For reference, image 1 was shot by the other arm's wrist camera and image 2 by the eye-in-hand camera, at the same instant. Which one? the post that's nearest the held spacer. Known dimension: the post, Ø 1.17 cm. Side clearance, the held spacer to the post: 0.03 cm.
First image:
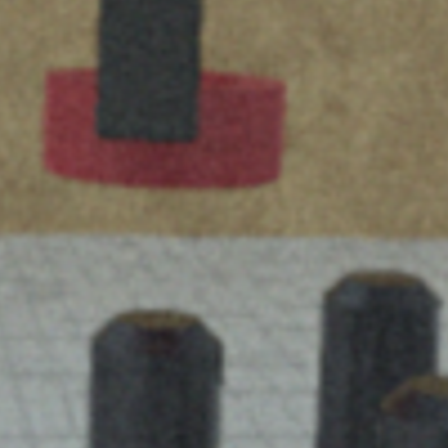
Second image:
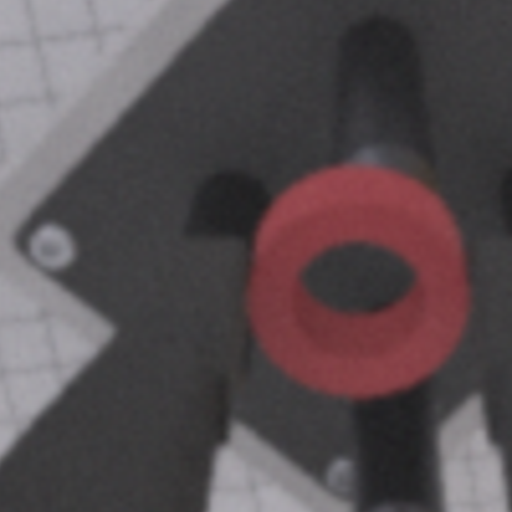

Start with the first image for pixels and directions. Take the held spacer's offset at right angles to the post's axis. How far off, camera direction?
3 mm too close to the camera.
